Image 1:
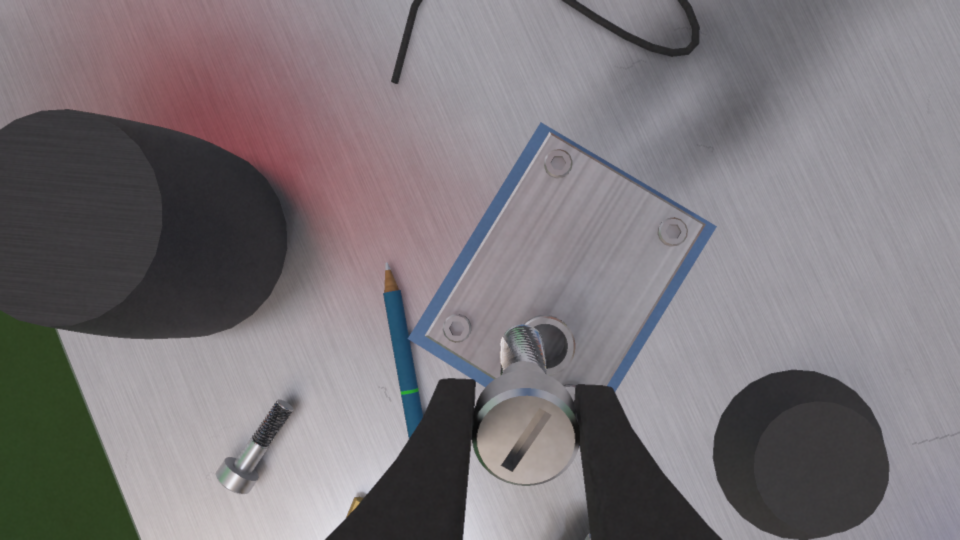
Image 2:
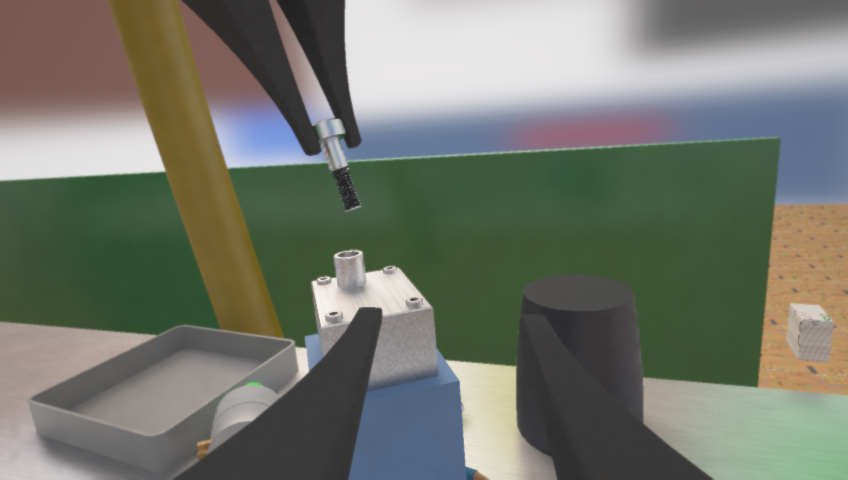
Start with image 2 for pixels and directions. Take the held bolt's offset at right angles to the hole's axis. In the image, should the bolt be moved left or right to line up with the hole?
Left
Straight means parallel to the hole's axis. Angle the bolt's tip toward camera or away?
away
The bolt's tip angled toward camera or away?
toward
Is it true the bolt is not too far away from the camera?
No
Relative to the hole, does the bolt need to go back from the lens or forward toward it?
Forward toward the lens, 1.4 mm.
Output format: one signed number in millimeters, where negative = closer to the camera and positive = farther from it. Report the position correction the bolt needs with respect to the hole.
-1.4
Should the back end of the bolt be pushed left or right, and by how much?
Right, 12°
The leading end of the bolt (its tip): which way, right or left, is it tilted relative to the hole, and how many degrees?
Right, 12°
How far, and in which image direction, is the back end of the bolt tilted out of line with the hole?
12° to the left
